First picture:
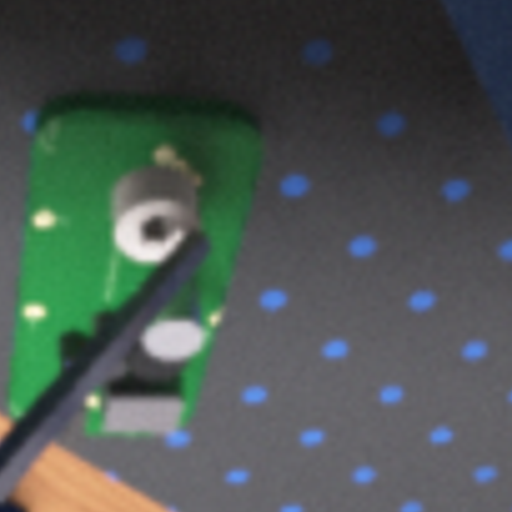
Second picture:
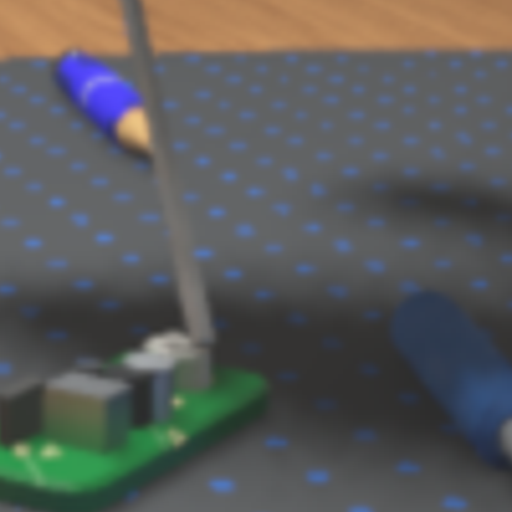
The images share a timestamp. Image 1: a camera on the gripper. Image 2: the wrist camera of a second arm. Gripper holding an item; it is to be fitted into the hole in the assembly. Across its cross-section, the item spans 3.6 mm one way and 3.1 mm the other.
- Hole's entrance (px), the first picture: [159, 232]
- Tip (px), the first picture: [197, 243]
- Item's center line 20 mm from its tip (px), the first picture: [132, 318]
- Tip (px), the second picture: [203, 345]
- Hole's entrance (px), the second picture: [178, 345]
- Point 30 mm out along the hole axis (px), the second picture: [188, 130]
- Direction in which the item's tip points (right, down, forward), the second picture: [0.19, 0.98, -0.08]
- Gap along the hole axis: 0.9 mm
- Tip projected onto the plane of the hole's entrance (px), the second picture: [202, 351]
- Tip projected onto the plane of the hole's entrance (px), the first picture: [196, 237]
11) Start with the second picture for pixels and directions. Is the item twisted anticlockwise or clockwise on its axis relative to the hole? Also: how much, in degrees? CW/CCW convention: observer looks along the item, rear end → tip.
Hard to tell from this view: somewhere between 18 degrees clockwise and 28 degrees anticlockwise. A closer look or another angle would help.
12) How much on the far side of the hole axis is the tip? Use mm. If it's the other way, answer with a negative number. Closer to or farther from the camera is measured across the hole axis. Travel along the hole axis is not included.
-2.2
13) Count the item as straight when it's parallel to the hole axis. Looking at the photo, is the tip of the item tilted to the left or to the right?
To the right.
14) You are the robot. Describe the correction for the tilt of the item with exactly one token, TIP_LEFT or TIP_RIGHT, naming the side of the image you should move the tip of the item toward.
TIP_LEFT
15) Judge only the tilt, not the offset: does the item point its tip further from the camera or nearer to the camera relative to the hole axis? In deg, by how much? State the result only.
31 degrees nearer
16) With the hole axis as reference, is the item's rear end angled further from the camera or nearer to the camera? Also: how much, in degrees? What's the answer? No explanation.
31 degrees further
